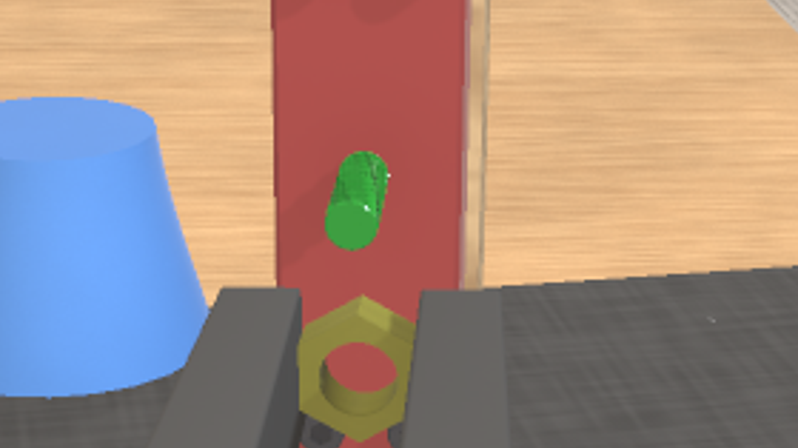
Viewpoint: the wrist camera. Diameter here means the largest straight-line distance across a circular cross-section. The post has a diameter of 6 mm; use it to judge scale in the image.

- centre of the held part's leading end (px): (364, 356)
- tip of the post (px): (350, 226)
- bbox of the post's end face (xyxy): [324, 201, 377, 250]
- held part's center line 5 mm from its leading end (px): (358, 379)
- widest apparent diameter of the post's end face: 53 px
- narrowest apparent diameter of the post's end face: 49 px
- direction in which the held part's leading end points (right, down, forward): [0.00, -0.36, 0.93]
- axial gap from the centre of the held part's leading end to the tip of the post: 55.5 mm
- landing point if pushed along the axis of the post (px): (406, 148)
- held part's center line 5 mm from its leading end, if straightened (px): (359, 381)

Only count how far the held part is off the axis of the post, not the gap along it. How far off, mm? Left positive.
-4.0 mm

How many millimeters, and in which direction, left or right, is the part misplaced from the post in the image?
4.0 mm, right

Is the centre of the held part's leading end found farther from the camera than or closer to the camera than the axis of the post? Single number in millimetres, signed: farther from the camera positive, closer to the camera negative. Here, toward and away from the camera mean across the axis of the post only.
-10.2

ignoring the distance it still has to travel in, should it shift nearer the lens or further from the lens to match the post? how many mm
further from the lens, 10.2 mm
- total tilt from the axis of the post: 3°
